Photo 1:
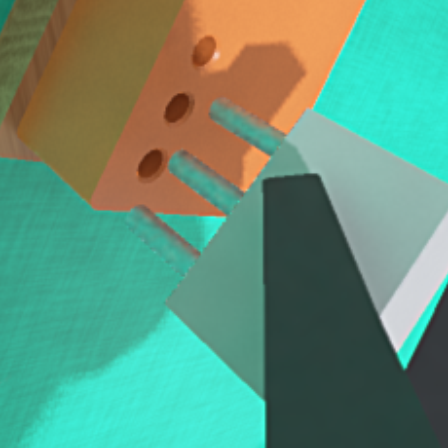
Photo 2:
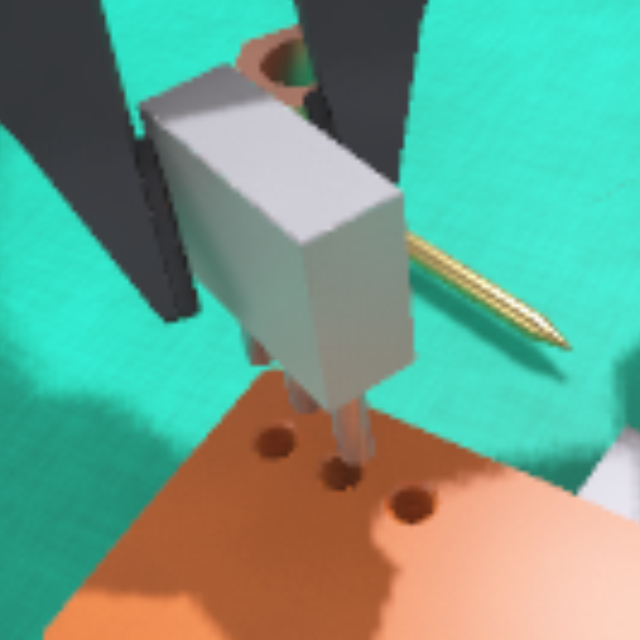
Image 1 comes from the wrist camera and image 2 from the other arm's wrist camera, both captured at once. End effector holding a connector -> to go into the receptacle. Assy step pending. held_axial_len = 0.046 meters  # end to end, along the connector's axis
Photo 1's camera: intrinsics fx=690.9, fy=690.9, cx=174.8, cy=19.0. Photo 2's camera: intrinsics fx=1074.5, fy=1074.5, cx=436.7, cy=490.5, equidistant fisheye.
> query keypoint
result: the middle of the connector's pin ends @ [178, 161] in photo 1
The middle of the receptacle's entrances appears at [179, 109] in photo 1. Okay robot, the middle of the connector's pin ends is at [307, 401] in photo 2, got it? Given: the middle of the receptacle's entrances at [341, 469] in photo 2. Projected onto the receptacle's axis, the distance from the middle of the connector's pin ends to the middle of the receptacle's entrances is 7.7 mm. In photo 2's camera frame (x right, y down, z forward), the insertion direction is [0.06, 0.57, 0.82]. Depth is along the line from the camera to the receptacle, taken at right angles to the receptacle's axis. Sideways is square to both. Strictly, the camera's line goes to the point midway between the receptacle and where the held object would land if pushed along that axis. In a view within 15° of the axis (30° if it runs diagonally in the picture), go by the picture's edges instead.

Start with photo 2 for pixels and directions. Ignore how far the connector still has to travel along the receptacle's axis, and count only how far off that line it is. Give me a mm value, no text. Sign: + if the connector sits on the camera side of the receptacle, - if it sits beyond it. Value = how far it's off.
-7.6

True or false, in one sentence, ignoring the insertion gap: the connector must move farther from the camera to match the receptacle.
False, it must not move farther from the camera.

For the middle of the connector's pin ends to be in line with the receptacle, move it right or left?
right

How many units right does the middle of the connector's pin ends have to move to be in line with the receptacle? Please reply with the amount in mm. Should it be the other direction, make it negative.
2.5

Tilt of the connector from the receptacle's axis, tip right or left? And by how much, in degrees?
left, 1.7°

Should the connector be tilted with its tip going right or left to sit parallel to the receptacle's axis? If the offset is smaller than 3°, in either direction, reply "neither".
neither

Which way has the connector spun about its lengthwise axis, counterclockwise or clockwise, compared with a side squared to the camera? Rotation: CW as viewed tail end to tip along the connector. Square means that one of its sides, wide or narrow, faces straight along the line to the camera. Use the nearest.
counterclockwise

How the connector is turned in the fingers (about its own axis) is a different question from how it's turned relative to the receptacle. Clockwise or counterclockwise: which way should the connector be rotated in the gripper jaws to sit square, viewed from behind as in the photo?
Clockwise

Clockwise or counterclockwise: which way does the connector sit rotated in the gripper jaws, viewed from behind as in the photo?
Counterclockwise

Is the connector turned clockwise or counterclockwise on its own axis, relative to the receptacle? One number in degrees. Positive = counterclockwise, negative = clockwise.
-20.5
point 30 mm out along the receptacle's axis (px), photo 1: [301, 192]
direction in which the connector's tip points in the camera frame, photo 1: [-0.64, -0.33, 0.69]
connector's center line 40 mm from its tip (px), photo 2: [265, 179]
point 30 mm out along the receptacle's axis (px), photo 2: [309, 326]
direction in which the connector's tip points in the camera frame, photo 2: [0.03, 0.58, 0.81]
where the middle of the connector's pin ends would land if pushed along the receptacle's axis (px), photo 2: [315, 434]
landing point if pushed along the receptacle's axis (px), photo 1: [151, 141]

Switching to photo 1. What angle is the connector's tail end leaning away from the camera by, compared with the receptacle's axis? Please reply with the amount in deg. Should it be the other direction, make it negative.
-1.6
